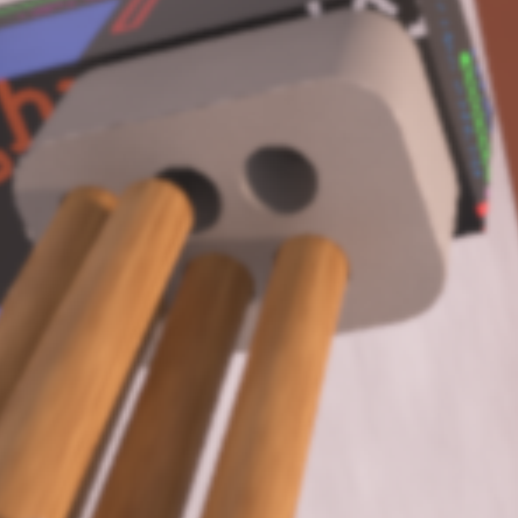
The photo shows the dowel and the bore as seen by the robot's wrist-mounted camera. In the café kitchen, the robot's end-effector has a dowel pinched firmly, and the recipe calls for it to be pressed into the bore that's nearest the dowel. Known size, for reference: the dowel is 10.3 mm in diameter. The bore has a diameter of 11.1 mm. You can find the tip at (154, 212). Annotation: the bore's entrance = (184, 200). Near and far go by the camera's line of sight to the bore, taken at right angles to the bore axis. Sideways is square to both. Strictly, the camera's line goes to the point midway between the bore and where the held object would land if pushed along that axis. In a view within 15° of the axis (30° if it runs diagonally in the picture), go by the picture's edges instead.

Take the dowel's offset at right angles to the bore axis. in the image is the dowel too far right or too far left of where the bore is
too far left
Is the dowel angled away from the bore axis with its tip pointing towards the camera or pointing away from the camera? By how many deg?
1° away
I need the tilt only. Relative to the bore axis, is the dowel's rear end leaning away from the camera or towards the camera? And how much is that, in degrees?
1° towards
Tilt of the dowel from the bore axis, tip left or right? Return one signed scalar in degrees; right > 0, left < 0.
1
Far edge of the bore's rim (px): (170, 230)
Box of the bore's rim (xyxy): [146, 165, 223, 234]
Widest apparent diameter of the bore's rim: 79 px
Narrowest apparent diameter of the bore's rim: 66 px
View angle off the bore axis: 32°
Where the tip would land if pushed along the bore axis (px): (164, 192)
